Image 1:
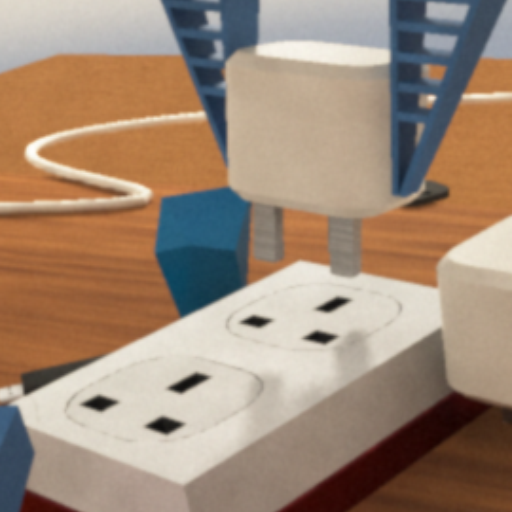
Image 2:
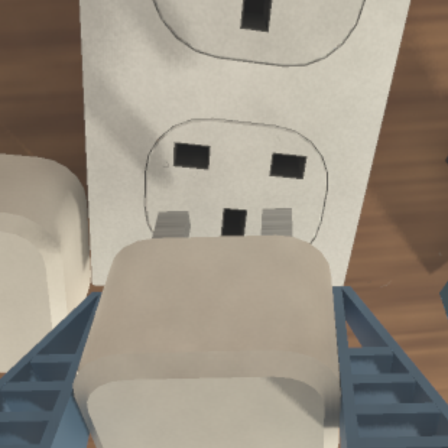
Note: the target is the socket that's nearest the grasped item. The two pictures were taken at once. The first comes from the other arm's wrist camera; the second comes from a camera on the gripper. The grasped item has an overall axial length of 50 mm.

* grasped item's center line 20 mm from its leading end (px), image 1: (327, 178)
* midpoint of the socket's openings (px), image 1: (313, 315)
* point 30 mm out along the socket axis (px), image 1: (296, 200)
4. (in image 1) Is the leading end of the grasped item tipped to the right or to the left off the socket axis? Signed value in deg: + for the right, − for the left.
-8.2
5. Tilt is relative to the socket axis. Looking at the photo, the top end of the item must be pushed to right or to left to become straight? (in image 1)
left
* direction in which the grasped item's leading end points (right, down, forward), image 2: [0.00, -0.69, 0.73]
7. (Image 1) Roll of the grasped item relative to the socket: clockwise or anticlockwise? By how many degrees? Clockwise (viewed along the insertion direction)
10.3 deg anticlockwise
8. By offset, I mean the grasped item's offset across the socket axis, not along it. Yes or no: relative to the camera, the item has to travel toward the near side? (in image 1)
Yes
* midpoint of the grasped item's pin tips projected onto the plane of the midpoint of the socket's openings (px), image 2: (229, 223)
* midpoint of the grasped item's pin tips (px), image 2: (230, 250)
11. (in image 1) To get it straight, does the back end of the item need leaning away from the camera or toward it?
Toward the camera
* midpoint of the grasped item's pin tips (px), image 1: (327, 258)
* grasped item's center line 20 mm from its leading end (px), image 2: (224, 312)
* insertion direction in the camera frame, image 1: [0.09, 0.88, 0.47]
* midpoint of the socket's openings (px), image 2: (236, 199)
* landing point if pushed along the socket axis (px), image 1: (333, 306)
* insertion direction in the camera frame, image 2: [-0.09, -0.58, 0.81]
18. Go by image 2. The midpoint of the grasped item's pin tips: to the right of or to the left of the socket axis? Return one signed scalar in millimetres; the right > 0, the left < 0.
-1.7
